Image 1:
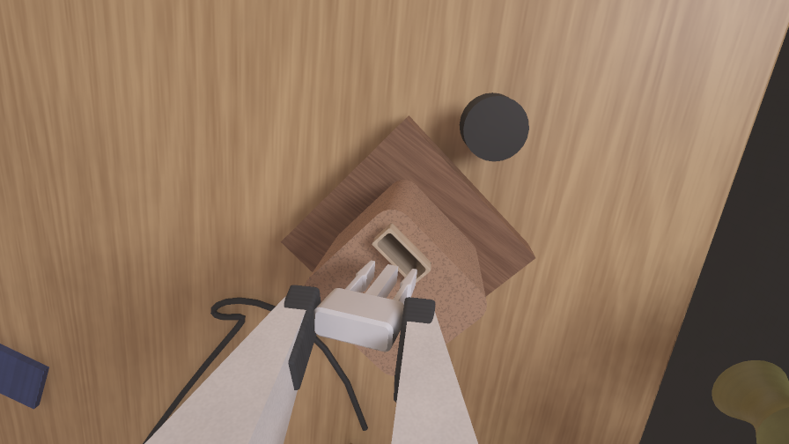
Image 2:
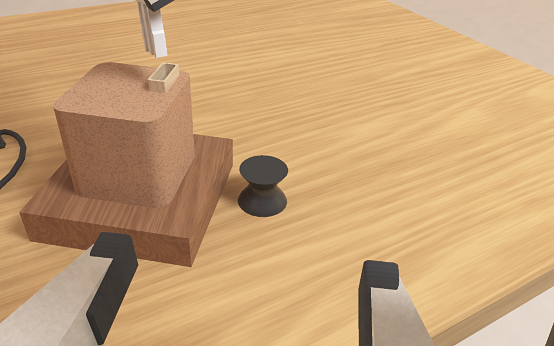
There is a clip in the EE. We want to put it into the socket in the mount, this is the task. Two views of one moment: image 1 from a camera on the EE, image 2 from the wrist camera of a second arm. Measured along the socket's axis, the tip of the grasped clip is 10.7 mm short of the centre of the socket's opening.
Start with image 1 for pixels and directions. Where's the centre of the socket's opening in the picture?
(401, 257)
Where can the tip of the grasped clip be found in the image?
(392, 272)
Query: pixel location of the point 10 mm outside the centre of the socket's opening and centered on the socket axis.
(399, 267)
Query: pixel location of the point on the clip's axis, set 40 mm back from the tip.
(354, 325)
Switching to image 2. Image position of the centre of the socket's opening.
(163, 71)
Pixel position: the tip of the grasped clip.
(156, 53)
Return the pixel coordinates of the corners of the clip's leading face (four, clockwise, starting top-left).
(145, 51), (156, 49), (167, 55), (156, 57)
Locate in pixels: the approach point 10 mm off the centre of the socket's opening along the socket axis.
(161, 55)
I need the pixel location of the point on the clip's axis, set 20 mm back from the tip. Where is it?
(150, 16)
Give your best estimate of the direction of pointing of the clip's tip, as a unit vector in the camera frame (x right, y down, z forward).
[0.05, 0.88, 0.48]
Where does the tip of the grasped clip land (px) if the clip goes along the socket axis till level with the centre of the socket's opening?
(158, 71)
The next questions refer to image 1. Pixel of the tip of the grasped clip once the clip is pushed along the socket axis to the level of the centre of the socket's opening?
(395, 261)
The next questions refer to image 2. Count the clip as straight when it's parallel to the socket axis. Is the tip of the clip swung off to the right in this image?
Yes.
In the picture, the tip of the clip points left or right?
right
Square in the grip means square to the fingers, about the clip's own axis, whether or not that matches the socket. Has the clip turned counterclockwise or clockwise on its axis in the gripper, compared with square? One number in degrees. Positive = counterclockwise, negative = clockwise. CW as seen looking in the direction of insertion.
-1.3
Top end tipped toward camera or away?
away
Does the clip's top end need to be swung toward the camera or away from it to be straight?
The top end needs to be swung toward the camera.
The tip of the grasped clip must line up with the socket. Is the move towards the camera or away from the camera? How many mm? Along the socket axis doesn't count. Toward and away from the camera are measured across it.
towards, 1 mm
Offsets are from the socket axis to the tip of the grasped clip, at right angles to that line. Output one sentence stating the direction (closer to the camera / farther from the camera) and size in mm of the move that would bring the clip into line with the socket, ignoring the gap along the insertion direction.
Move it 1 mm closer to the camera.
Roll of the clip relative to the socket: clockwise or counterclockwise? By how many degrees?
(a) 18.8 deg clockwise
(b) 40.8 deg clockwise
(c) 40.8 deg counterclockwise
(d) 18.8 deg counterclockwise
c
